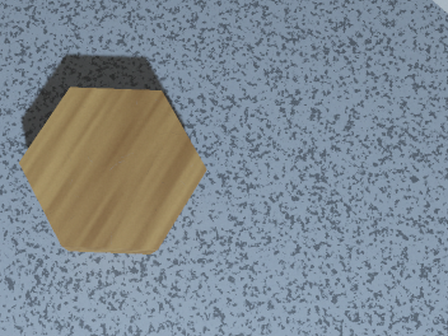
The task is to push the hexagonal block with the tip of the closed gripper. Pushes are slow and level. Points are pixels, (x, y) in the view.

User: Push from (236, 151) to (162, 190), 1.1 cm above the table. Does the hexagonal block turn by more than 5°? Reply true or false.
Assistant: true
